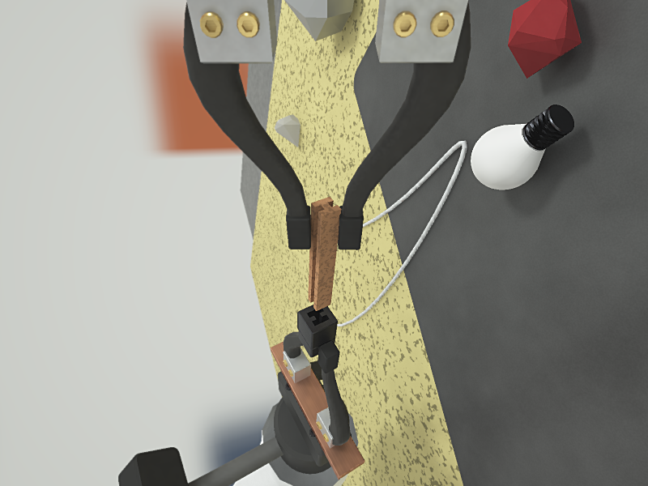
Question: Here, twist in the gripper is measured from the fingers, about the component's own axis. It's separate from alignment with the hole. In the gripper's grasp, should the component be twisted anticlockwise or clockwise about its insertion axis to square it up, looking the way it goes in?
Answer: Clockwise
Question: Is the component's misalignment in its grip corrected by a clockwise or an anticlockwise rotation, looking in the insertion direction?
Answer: Clockwise
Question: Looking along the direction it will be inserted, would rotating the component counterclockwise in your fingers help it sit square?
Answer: No
